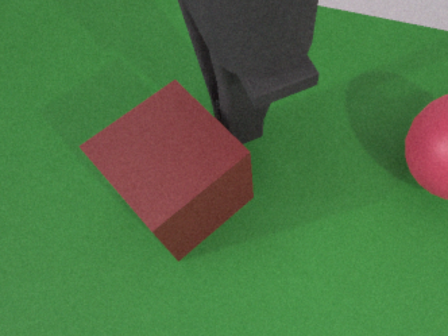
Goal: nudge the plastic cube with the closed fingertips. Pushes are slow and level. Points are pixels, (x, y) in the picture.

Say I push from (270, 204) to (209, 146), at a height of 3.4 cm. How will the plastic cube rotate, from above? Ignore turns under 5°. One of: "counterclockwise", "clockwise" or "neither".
counterclockwise
